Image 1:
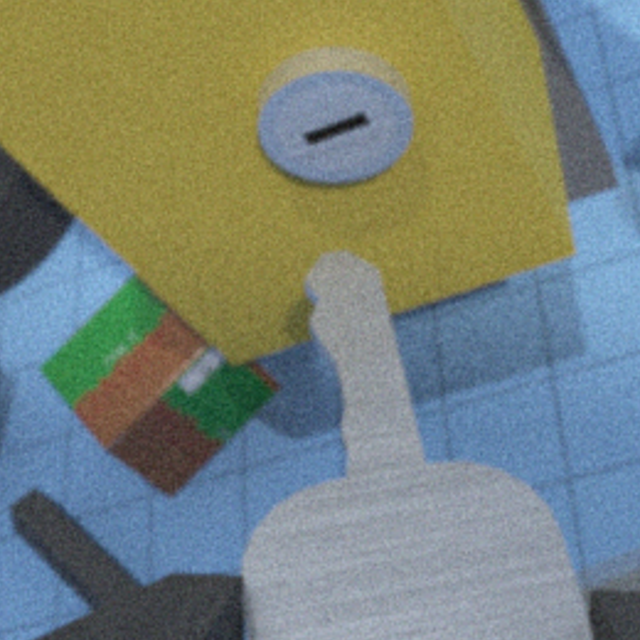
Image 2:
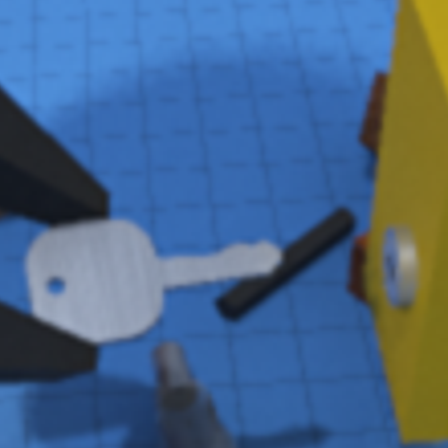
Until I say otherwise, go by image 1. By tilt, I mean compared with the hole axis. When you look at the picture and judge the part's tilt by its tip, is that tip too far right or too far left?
The tip is too far left.
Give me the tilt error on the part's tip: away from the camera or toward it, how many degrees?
Away from the camera, 3°
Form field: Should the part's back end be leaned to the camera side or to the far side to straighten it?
The back end should be leaned 3° to the far side.
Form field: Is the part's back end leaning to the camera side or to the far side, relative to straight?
The back end leans 3° to the camera side.
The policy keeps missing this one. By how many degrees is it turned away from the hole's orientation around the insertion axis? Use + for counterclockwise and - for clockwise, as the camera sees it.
-24°
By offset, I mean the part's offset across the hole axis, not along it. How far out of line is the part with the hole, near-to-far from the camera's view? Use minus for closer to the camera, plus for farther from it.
-8 mm
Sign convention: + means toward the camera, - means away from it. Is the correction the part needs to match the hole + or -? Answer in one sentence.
The correction is -.
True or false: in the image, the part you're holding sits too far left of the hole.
True
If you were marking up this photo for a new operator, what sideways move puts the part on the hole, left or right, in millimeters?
Right, 1 mm
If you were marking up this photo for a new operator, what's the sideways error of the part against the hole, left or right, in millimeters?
Left, 1 mm
